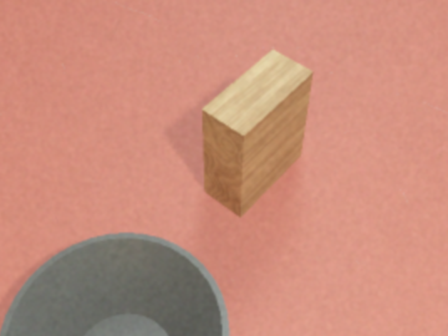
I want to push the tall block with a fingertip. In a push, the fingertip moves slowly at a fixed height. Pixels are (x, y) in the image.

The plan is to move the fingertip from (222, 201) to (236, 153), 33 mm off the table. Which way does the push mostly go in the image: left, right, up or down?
up

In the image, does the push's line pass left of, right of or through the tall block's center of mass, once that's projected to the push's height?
Left of it

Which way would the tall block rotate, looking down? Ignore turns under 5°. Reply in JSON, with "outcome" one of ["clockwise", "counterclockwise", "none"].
{"outcome": "clockwise"}
